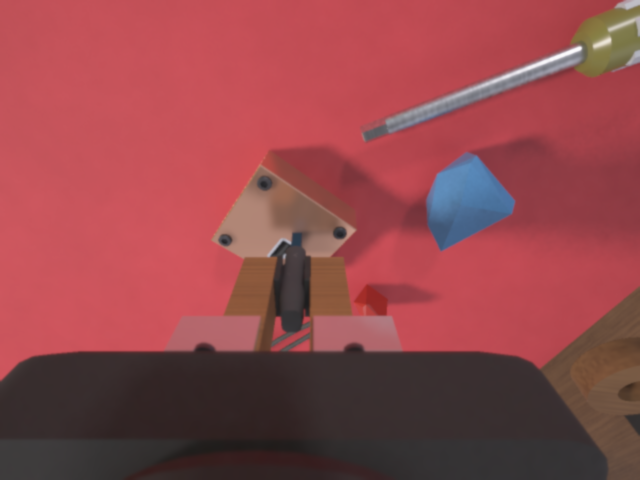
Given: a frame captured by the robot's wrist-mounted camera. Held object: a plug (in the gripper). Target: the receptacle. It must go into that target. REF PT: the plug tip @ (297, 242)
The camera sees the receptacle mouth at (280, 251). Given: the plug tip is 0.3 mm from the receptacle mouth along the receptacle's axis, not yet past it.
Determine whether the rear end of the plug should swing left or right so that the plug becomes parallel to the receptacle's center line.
left

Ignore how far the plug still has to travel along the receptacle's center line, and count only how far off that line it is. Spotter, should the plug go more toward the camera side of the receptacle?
No

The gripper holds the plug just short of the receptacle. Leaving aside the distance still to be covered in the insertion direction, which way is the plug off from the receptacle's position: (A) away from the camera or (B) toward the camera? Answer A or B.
B

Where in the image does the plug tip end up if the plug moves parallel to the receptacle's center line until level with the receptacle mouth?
(297, 242)

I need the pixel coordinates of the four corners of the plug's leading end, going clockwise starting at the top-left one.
(292, 232), (301, 232), (302, 252), (293, 252)

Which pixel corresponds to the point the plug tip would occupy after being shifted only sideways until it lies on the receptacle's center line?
(280, 251)

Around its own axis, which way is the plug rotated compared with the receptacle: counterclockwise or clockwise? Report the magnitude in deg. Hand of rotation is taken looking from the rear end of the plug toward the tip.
counterclockwise, 35.8°

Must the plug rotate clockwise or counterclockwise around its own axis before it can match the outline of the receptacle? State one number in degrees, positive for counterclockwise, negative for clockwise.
-35.8

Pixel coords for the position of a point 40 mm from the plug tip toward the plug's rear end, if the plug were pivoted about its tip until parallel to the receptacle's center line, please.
(284, 305)

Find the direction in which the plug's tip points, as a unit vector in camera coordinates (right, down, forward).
[0.00, -0.55, 0.84]

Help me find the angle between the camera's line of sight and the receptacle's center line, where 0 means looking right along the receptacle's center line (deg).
37.7°

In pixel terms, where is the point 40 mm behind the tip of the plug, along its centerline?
(292, 306)

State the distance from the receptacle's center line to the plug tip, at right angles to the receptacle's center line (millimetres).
10.0 mm
